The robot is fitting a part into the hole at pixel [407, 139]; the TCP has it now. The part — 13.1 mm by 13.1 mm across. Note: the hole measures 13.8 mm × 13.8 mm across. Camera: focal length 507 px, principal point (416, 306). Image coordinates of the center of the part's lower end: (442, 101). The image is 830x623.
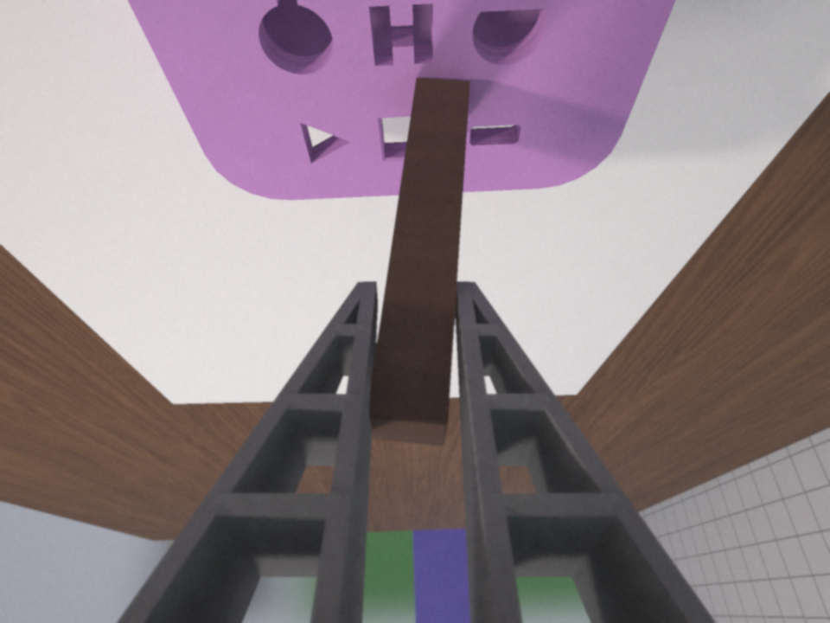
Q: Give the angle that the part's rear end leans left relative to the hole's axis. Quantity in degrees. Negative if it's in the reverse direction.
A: 7.5
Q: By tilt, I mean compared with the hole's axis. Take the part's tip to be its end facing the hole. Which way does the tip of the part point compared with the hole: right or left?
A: Right
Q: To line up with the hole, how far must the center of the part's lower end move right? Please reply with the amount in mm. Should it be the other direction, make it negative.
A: -9.7
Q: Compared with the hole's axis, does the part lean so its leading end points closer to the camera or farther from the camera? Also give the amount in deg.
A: Closer, 0.1°
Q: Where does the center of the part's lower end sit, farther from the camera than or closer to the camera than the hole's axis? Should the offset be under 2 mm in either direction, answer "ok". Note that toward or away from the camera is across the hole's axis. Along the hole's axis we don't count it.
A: Closer
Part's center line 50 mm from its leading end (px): (425, 262)
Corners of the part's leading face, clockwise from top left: (416, 76), (470, 79), (465, 124), (416, 120)
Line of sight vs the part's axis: 37.7°
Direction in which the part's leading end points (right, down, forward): [0.09, -0.86, 0.50]
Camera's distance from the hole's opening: 14.7 cm
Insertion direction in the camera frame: [-0.04, -0.86, 0.51]
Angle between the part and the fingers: 14.7°
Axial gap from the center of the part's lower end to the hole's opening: 1.0 mm
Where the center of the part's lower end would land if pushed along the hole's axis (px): (441, 98)
